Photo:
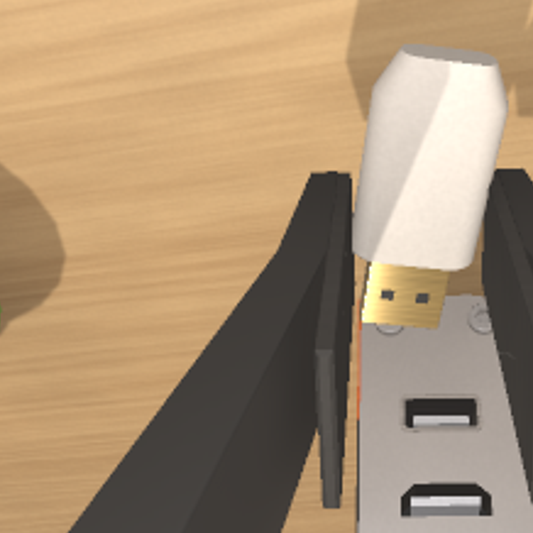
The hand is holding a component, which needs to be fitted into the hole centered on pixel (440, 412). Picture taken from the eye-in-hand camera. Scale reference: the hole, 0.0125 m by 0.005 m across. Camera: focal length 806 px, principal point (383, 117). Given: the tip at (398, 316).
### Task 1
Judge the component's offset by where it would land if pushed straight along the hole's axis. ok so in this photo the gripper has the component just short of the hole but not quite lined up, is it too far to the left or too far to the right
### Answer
too far to the left

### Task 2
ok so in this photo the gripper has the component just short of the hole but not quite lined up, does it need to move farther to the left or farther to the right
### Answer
farther to the right

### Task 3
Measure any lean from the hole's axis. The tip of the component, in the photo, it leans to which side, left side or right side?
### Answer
left

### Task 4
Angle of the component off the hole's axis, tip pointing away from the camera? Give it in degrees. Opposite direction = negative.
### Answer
-23

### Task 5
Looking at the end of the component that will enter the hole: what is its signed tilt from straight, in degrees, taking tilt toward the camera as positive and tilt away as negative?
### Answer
23°

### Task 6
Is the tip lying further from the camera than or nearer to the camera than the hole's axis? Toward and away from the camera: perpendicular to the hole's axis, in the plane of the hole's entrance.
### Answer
further

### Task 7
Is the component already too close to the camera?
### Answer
No

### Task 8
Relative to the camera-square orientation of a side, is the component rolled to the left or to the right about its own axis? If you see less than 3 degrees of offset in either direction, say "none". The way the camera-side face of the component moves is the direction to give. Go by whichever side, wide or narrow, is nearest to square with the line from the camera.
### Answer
right
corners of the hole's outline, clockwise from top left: (404, 399), (475, 398), (478, 426), (405, 427)
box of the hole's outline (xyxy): [404, 398, 478, 427]
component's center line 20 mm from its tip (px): (419, 206)
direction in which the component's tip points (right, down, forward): [-0.15, 0.89, 0.42]
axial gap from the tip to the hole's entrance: 24.8 mm
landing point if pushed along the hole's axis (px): (398, 386)
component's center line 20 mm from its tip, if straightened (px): (397, 244)
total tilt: 24 degrees
